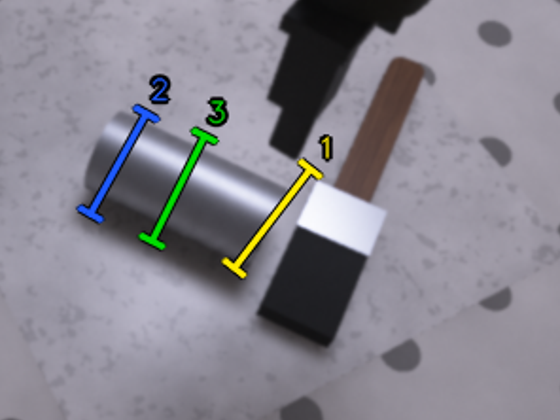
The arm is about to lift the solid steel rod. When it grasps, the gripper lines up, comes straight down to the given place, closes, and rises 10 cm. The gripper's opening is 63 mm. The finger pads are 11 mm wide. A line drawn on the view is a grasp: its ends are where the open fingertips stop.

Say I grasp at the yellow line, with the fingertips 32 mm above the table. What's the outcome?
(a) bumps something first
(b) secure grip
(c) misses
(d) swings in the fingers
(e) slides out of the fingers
e
